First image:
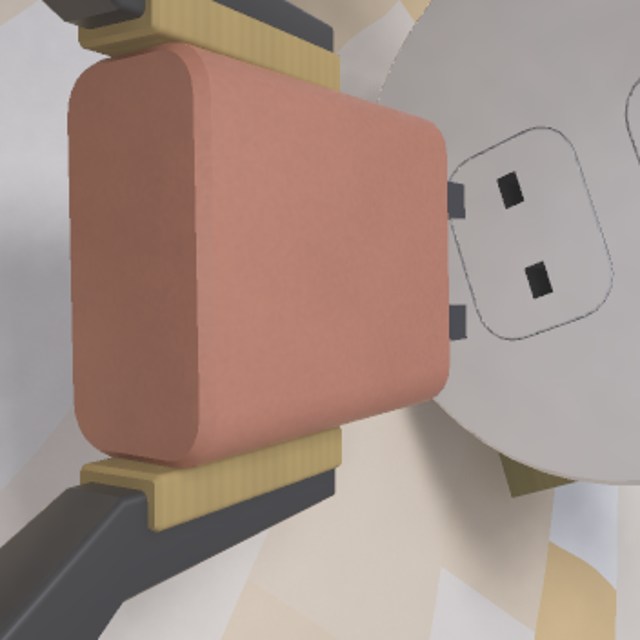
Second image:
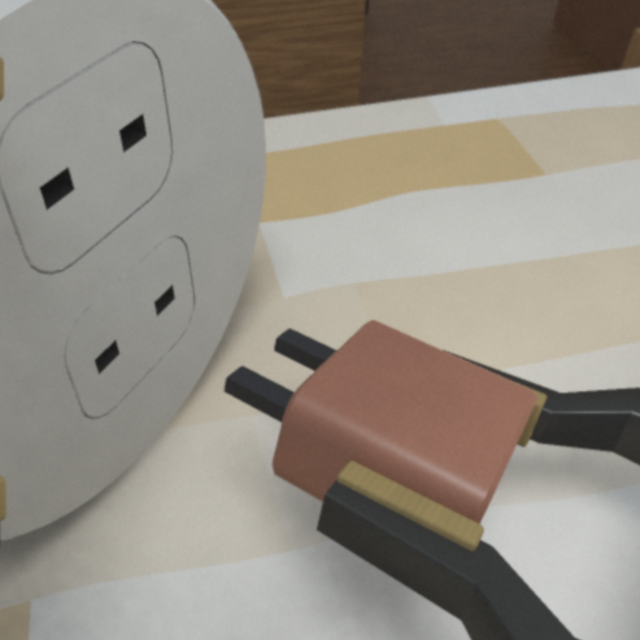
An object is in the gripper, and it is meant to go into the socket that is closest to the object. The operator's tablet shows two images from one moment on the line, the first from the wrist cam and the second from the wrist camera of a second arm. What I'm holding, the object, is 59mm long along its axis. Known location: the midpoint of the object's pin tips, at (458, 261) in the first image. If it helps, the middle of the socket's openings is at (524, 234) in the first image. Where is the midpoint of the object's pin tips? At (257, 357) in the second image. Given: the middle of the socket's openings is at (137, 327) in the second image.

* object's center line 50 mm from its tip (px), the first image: (206, 258)
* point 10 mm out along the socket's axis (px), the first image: (502, 232)
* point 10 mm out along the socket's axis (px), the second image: (169, 343)
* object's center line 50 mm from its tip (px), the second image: (459, 458)
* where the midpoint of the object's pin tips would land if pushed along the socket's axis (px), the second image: (155, 309)
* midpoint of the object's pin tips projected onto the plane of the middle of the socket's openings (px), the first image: (534, 264)
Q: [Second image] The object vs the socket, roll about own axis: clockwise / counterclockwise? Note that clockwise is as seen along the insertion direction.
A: clockwise
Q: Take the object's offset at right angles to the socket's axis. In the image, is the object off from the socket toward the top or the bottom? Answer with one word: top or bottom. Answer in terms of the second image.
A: top
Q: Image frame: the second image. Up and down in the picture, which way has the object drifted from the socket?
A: Up
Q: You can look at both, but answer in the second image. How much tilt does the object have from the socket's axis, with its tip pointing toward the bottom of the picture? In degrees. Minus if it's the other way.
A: -1.3
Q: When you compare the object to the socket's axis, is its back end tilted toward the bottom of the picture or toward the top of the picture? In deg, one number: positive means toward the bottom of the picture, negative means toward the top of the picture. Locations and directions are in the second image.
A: +1.3
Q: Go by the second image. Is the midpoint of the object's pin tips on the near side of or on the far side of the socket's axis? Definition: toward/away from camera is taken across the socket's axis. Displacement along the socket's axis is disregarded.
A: far side
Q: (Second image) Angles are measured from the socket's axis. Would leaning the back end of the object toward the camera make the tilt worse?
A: No
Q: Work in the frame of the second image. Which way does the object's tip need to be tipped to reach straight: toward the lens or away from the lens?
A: Away from the lens, by 1.8°.
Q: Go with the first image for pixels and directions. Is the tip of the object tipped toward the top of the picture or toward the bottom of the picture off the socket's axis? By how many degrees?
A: up, 0.8 deg
